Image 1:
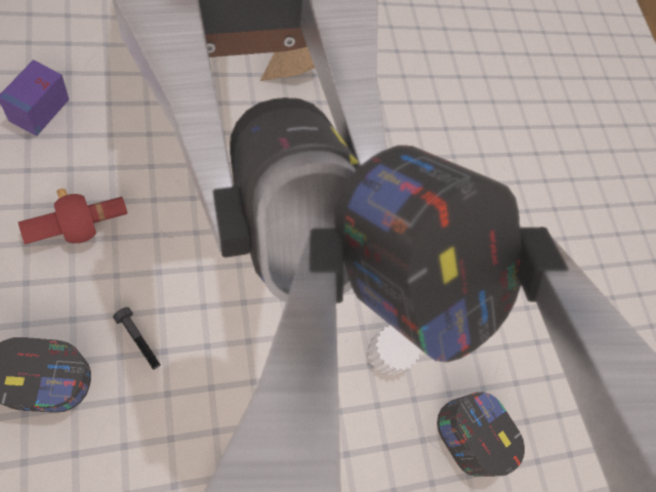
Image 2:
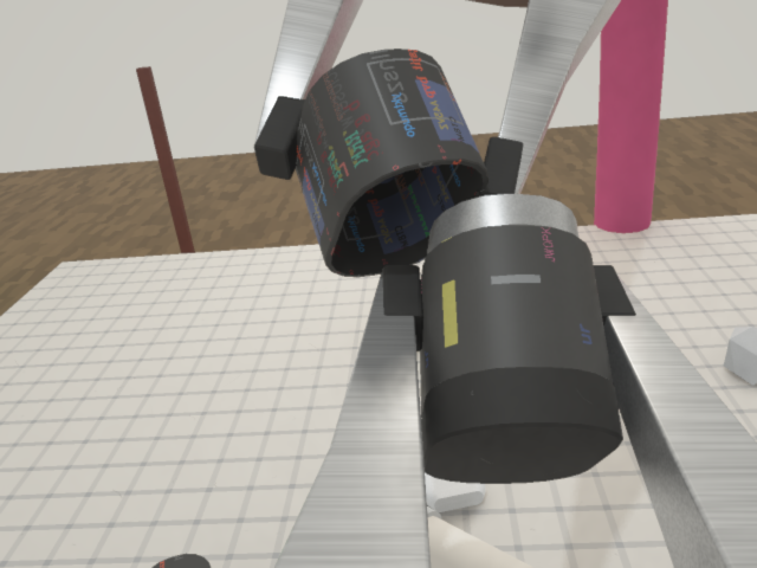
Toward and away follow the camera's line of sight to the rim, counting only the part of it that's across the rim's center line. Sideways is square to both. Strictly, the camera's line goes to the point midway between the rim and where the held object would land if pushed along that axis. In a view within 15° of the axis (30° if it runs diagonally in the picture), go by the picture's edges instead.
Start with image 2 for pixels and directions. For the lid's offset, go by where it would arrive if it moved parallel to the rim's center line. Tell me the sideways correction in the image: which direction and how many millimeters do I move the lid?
Right, 21 mm

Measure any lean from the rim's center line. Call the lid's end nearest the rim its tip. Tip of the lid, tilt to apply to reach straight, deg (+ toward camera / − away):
7°

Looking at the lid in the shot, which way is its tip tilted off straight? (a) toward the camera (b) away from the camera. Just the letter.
b

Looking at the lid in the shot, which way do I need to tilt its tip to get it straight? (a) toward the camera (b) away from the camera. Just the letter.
a

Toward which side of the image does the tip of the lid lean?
Right

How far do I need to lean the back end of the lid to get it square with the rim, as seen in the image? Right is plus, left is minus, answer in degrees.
17°

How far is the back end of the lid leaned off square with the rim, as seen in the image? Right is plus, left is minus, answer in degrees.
-17°

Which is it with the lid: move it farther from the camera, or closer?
Move it farther from the camera, 5 mm.

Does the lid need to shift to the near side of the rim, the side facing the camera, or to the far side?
far
